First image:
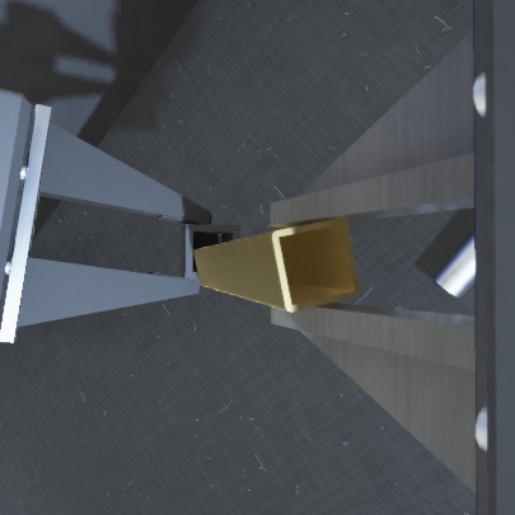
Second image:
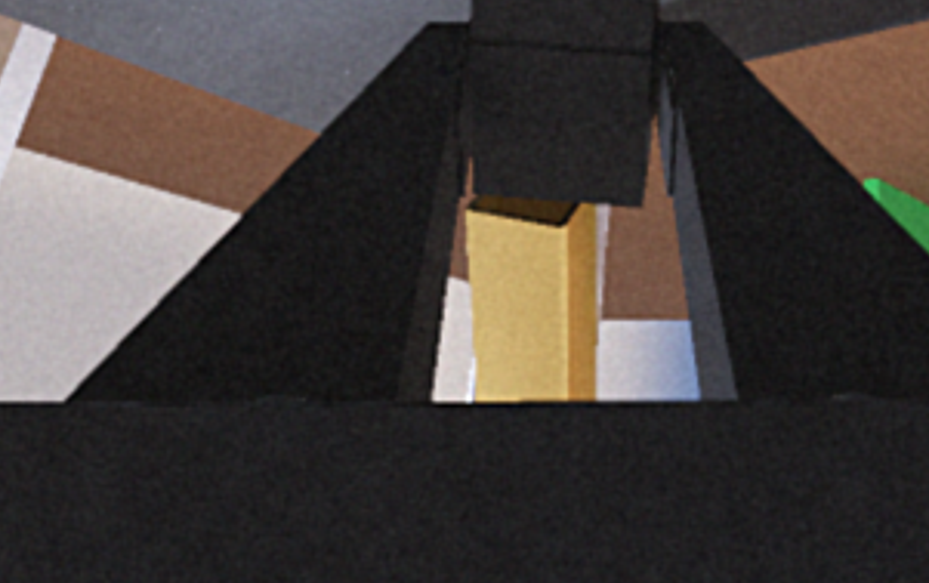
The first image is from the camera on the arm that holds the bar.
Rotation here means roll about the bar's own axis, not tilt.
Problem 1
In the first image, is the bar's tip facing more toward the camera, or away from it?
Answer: away
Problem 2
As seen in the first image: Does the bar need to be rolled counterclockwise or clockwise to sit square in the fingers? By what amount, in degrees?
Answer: 11° clockwise
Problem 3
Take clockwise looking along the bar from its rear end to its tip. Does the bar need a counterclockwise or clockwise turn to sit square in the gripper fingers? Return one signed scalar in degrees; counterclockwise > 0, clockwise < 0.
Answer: -11
